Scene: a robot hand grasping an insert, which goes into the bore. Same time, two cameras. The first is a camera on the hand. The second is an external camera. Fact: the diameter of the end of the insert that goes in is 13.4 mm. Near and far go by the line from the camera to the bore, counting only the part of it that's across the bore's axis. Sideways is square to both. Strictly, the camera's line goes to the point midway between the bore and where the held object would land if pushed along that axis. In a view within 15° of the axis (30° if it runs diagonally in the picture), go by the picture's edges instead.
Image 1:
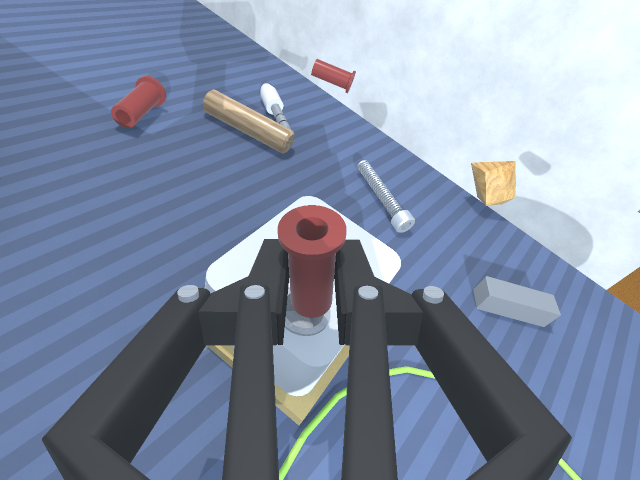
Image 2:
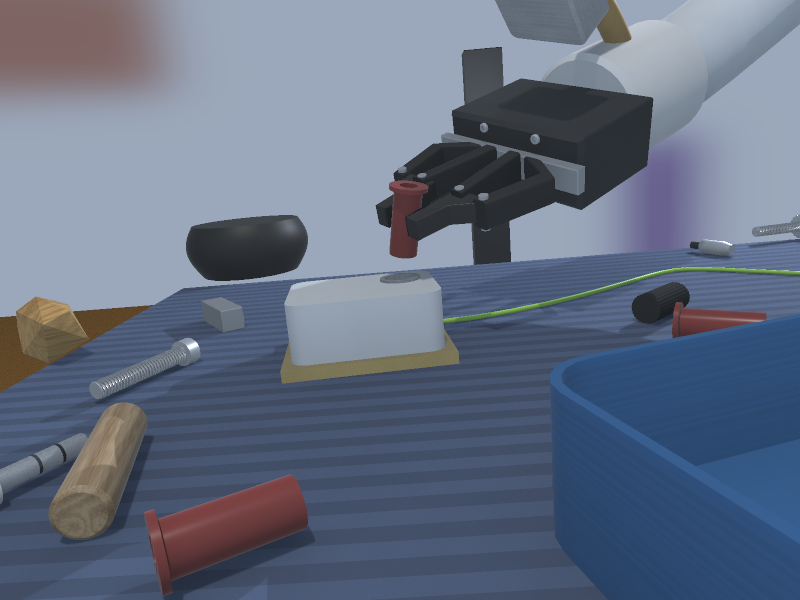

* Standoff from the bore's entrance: 11 mm
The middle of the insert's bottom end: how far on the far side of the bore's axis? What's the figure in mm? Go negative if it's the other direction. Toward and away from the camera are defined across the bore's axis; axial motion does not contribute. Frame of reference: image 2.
+2
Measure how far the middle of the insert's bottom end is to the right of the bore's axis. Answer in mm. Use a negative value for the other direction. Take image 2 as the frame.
+2
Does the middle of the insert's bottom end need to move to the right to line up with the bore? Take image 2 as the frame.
No
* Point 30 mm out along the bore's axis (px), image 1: (328, 256)
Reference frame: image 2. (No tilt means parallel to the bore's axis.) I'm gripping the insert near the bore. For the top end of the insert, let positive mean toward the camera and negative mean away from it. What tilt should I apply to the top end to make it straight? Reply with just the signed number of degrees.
-12
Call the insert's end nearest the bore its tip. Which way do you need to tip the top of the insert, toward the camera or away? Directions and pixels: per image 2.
away
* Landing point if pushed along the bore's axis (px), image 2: (404, 275)
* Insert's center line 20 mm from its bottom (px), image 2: (406, 213)
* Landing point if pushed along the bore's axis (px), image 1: (303, 316)
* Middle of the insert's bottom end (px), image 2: (403, 253)
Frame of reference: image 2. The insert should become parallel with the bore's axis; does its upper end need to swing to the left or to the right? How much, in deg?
9° left
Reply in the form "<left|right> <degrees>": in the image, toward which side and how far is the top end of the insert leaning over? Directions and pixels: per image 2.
right 9
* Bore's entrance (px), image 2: (399, 276)
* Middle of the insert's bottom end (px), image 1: (311, 299)
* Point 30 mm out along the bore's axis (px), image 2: (394, 214)
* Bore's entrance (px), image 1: (303, 308)
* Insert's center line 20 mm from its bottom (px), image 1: (311, 260)
